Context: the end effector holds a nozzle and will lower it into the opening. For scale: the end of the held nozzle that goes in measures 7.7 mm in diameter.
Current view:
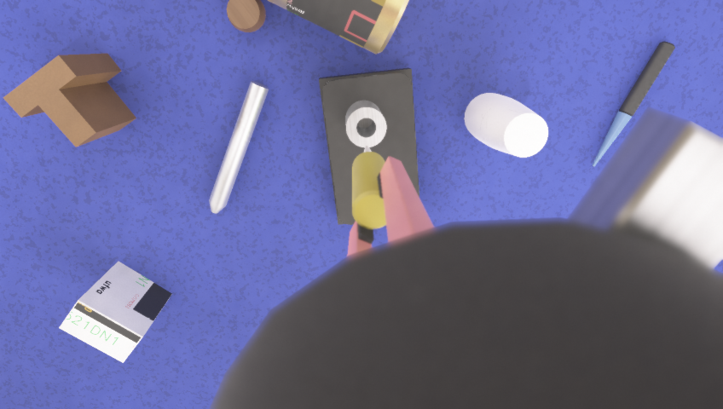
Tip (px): (367, 147)
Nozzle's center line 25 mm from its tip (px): (368, 165)
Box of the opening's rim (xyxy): [356, 117, 376, 137]
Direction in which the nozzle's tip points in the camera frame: [-0.02, -0.41, 0.91]
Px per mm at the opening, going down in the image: 2.0

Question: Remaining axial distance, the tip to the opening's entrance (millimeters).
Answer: Can't tell exactly when looking along the axis: roughly 17 to 41 mm. A look from the side would settle it.
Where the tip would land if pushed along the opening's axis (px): (364, 135)

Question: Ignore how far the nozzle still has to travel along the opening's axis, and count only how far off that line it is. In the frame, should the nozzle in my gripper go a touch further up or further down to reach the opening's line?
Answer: up

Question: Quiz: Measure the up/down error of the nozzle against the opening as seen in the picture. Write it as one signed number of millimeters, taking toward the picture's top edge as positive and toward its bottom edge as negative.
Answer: -4.0 mm

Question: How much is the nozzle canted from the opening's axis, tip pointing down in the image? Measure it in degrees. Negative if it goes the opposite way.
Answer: -4
